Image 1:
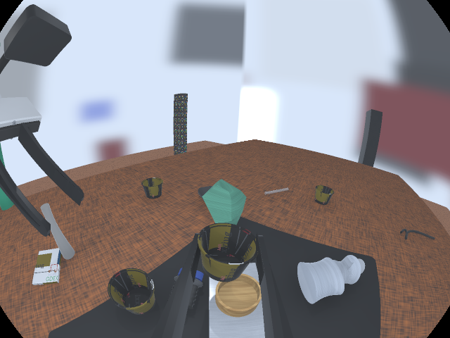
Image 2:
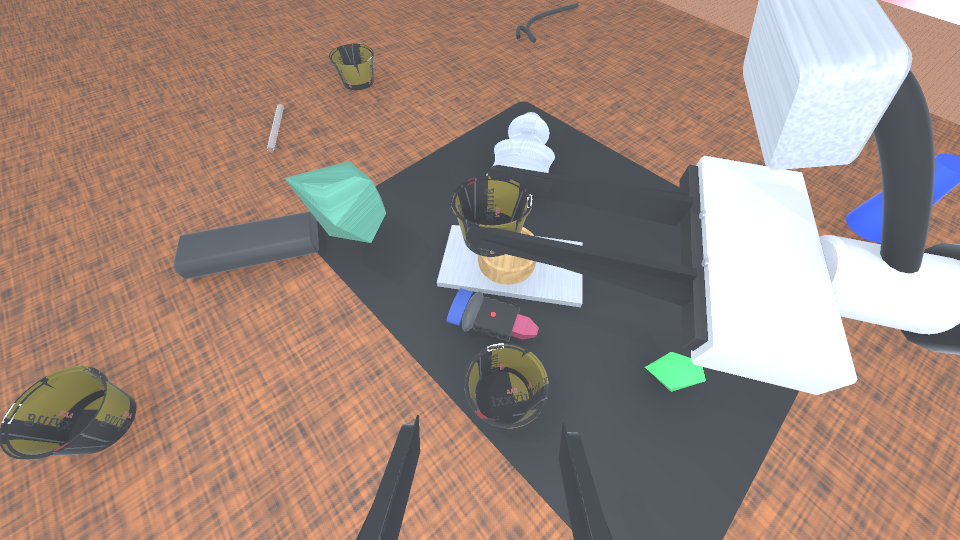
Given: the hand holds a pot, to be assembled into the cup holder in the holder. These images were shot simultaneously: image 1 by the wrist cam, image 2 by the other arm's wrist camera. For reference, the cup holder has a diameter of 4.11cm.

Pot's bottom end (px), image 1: (222, 266)
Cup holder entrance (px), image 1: (239, 291)
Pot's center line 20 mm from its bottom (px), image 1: (226, 251)
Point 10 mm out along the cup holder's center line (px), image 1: (240, 286)
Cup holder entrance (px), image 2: (508, 246)
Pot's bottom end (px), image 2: (490, 237)
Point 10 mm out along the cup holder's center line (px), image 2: (509, 238)
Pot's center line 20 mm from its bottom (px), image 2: (491, 214)
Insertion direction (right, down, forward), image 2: [-0.02, 0.56, 0.83]
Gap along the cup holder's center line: 28.7 mm
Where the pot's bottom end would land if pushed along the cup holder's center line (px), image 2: (489, 261)
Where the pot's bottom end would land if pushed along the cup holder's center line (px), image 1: (221, 281)
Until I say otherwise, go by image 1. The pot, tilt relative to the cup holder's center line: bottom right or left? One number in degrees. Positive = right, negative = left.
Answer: -6
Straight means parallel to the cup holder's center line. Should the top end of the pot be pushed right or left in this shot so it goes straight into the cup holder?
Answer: Left.
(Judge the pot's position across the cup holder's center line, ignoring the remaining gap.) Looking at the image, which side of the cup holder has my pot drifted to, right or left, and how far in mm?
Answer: Left, 18.8 mm
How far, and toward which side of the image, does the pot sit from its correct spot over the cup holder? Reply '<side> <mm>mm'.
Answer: left 18.8mm
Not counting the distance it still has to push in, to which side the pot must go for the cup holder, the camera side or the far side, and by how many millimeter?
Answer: To the camera side, 8.8 mm.
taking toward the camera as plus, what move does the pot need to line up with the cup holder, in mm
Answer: +8.8 mm
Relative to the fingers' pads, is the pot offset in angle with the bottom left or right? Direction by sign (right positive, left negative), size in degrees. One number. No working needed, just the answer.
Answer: -9
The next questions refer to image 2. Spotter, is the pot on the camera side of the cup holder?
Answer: Yes
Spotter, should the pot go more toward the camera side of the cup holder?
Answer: No
